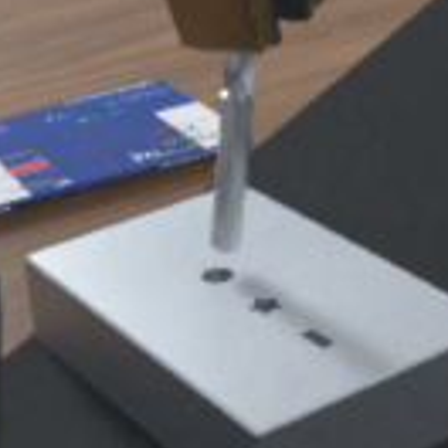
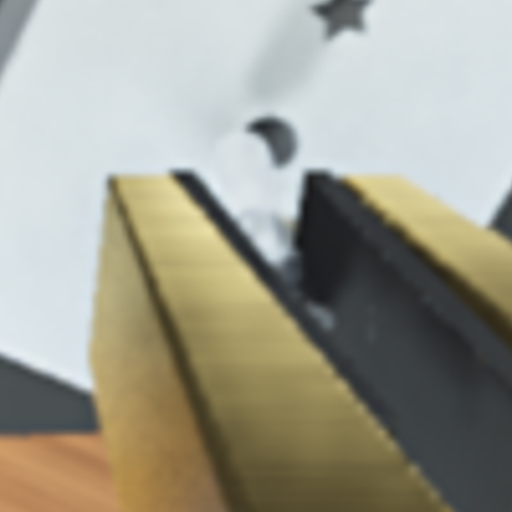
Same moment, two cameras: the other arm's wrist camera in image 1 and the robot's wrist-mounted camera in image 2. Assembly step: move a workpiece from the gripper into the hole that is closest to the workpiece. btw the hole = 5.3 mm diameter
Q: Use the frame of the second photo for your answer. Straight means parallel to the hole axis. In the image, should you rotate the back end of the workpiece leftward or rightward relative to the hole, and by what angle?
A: Rightward, 8.4°
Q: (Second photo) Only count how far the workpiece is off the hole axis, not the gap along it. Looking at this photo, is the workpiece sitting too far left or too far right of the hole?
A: It's sitting too far left.
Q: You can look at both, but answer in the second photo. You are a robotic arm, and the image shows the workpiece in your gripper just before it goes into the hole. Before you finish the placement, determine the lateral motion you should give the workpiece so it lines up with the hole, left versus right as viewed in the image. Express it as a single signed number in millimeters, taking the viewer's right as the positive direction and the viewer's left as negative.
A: +3 mm
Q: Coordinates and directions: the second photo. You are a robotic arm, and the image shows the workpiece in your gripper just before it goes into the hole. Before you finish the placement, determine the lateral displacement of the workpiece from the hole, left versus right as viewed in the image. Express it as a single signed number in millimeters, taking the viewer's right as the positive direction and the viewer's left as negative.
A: -3 mm
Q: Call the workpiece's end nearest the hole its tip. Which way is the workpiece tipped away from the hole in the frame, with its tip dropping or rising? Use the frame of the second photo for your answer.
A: dropping
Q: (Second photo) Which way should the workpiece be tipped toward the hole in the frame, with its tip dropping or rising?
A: rising
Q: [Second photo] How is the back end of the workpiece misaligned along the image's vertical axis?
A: Tilted up
